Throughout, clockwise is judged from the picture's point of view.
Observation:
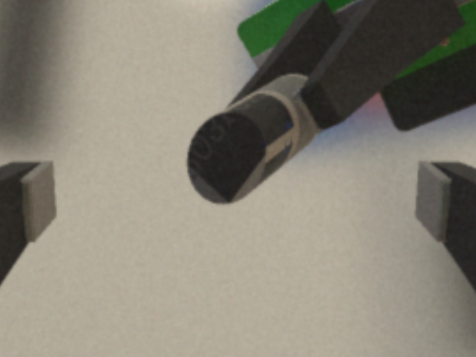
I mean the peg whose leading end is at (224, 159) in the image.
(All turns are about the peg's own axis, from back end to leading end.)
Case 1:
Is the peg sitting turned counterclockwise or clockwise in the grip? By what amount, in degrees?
24° counterclockwise
